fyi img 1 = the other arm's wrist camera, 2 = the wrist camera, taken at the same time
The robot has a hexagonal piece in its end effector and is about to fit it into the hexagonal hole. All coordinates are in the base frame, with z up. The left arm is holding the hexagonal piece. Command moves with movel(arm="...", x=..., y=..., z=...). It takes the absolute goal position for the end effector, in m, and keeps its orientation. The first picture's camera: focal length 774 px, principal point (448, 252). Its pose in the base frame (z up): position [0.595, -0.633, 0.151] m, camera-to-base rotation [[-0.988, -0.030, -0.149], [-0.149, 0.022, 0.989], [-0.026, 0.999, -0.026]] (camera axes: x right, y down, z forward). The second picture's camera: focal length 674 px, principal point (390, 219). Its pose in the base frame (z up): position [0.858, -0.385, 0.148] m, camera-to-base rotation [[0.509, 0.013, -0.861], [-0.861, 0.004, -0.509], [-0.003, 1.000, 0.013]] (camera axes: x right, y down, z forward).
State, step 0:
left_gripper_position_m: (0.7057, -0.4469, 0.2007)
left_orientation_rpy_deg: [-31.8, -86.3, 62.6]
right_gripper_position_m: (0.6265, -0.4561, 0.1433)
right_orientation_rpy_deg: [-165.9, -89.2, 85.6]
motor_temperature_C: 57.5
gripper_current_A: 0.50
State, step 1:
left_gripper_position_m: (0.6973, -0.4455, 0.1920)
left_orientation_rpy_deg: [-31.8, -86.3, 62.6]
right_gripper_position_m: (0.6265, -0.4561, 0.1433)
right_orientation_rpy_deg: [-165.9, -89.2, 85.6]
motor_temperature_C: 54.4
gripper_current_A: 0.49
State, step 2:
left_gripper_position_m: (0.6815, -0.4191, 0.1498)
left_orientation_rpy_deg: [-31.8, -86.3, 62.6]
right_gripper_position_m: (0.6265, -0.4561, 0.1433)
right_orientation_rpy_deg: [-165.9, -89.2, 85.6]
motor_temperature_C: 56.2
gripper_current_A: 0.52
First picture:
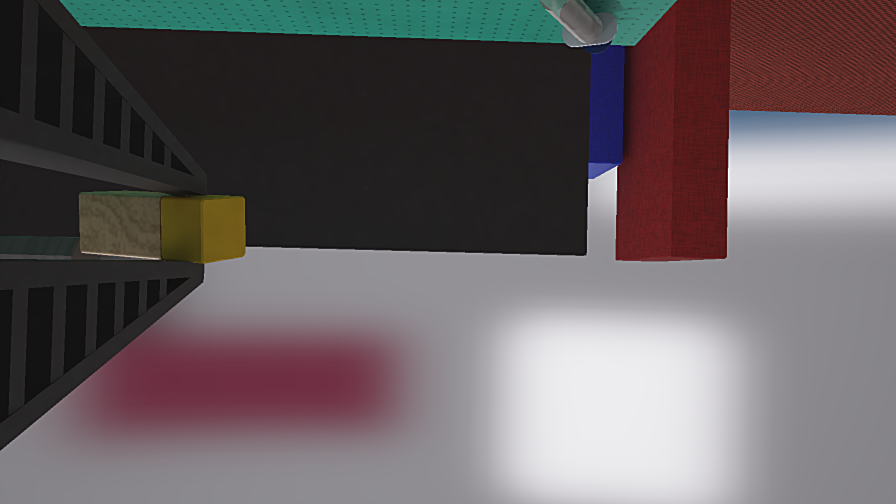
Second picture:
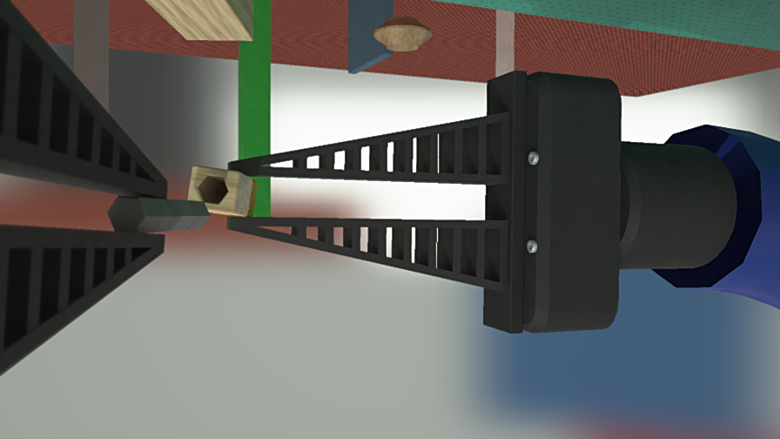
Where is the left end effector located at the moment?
(0.6815, -0.4191, 0.1498)

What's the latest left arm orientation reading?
[-31.8, -86.3, 62.6]

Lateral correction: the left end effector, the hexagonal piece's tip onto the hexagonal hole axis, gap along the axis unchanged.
movel(arm="left", x=0.6828, y=-0.4223, z=0.1415)
